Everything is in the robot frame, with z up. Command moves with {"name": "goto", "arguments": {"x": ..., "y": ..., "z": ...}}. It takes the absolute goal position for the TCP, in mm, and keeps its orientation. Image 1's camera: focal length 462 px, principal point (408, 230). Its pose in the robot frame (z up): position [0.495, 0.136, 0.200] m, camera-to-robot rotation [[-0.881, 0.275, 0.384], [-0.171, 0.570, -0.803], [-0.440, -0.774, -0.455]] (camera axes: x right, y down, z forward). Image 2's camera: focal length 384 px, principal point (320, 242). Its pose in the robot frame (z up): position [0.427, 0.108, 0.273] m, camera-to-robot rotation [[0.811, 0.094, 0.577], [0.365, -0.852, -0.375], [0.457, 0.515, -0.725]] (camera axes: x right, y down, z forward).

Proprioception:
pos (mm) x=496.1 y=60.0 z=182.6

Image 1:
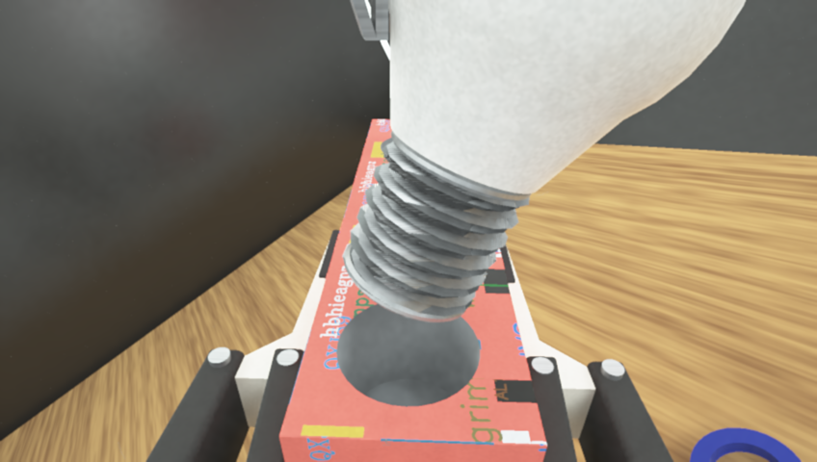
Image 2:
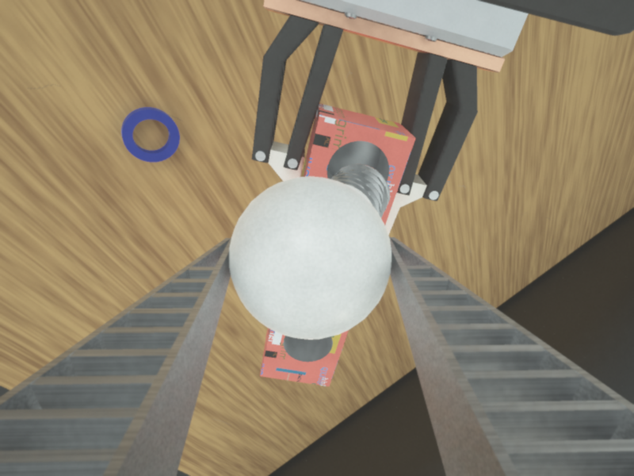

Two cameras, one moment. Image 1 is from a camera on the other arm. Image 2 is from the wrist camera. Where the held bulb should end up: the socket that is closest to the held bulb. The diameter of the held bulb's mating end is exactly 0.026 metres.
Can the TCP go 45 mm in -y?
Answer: {"name": "goto", "arguments": {"x": 496.1, "y": 15.0, "z": 182.6}}
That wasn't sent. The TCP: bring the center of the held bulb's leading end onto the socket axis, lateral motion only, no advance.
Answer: {"name": "goto", "arguments": {"x": 494.8, "y": 64.6, "z": 182.2}}
